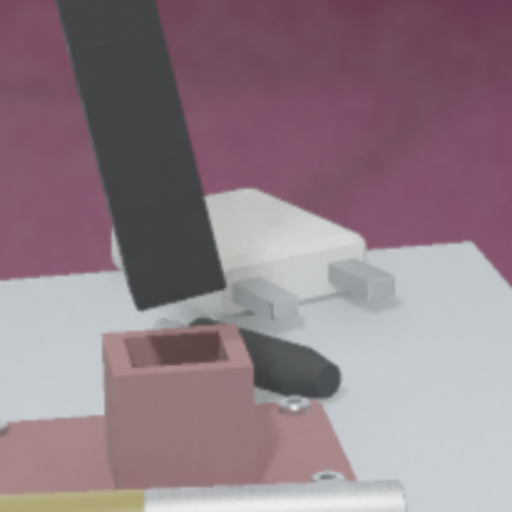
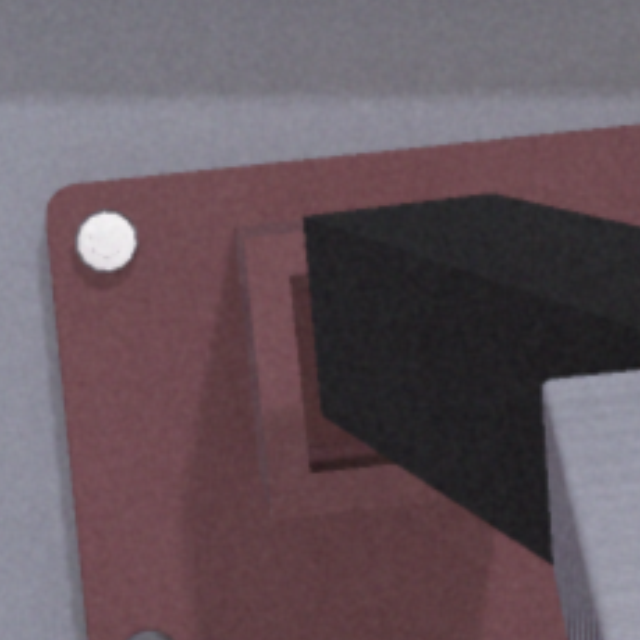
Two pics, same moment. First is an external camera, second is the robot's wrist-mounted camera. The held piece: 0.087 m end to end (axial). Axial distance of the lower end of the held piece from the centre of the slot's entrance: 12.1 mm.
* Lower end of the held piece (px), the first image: [178, 291]
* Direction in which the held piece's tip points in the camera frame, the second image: [-0.23, 0.00, 0.97]
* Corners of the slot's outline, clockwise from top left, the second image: [289, 275], [484, 254], [506, 451], [310, 473]
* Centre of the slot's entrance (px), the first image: [175, 349]
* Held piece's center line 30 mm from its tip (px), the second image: [551, 362]
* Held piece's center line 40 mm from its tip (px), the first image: [119, 60]
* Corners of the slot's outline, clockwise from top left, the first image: [122, 337], [218, 331], [230, 361], [132, 368]
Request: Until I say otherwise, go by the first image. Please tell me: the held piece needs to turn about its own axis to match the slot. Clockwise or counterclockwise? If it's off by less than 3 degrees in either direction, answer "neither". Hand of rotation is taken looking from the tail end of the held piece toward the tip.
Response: neither
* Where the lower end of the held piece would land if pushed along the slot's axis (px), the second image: [387, 290]
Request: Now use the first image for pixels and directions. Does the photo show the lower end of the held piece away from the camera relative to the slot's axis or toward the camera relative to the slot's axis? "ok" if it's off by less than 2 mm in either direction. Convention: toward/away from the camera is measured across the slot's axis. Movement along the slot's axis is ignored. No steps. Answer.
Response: Toward
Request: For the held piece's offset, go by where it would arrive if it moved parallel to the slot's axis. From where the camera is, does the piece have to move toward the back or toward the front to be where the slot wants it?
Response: back
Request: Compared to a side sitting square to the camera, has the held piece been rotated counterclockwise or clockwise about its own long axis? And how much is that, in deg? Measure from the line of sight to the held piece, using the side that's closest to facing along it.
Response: Counterclockwise, 2 degrees
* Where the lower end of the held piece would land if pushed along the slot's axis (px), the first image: [180, 360]
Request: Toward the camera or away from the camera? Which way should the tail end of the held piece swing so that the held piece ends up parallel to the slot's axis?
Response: Toward
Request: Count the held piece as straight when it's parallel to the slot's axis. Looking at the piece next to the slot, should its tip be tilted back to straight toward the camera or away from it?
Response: Its tip should be tilted back away from the camera.
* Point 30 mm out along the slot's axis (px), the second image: [446, 409]
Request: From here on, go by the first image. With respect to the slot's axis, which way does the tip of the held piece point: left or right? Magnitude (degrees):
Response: Right, 12 degrees
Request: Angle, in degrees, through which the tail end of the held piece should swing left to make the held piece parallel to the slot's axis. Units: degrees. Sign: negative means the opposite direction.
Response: -12
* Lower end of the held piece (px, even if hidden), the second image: [404, 302]
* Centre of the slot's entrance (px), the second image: [397, 363]
